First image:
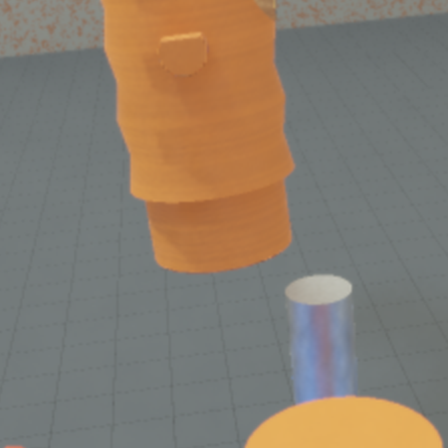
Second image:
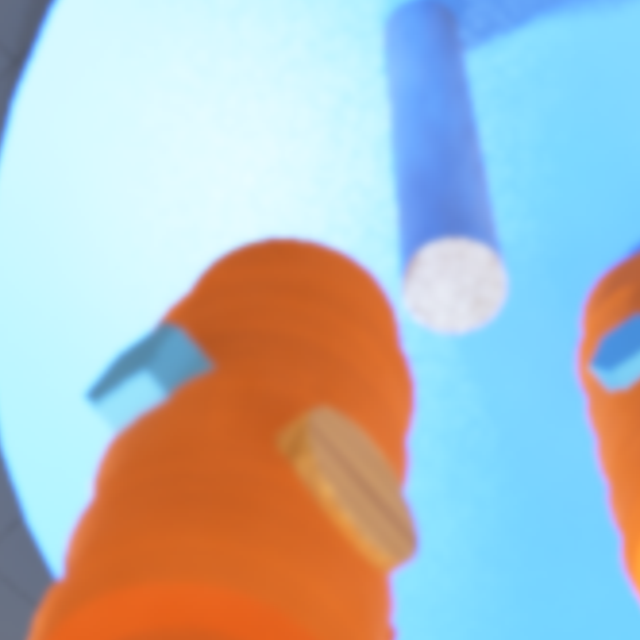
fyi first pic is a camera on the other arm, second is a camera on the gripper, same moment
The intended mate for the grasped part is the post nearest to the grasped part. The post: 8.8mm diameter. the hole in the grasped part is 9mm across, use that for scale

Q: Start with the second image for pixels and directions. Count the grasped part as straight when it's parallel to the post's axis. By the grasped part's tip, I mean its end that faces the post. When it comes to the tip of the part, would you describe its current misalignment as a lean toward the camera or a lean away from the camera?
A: Away
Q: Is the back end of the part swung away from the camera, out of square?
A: No
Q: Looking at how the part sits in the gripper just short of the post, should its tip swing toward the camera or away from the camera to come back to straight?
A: Its tip should swing 1.7° toward the camera.
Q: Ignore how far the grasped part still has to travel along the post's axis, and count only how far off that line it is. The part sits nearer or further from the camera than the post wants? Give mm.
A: Further, 2.0 mm.
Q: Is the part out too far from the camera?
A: Yes
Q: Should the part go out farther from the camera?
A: No
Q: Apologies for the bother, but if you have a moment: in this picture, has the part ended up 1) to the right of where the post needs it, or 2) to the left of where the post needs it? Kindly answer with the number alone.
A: 2
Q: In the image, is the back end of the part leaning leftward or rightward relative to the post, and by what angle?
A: Leftward, 5.1°
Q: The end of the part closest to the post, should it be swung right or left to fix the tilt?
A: It should be swung left.
